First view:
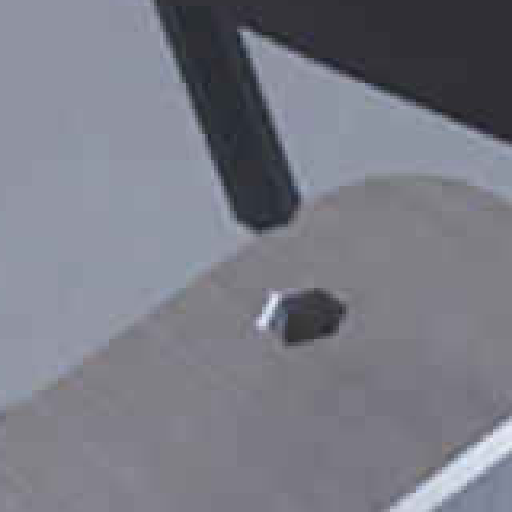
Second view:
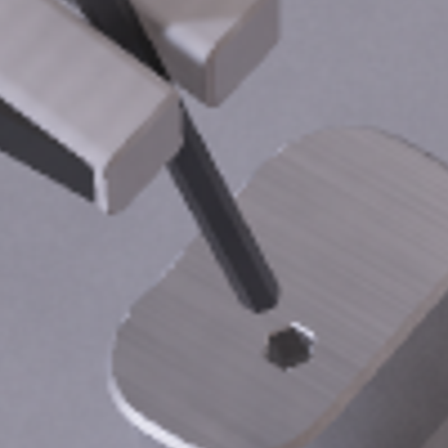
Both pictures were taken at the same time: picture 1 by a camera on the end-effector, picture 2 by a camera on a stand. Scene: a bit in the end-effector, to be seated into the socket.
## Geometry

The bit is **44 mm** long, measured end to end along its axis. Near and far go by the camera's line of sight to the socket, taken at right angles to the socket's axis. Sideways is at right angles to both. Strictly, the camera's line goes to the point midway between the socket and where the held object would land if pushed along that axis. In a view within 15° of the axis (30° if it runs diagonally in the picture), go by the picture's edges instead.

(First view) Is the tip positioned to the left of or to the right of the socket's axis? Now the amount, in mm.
0.1 mm right

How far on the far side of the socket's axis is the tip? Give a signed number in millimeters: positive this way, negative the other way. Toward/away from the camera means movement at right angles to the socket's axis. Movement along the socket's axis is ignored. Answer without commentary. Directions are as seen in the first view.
-0.2
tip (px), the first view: (269, 213)
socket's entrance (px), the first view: (304, 313)
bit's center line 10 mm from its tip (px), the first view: (216, 68)
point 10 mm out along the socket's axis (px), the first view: (253, 174)
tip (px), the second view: (261, 298)
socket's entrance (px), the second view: (288, 346)
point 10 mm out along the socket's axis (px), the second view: (254, 281)
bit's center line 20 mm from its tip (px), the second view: (187, 159)
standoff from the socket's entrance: 7.4 mm
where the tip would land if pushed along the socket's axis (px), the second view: (287, 345)
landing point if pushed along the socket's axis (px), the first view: (306, 315)
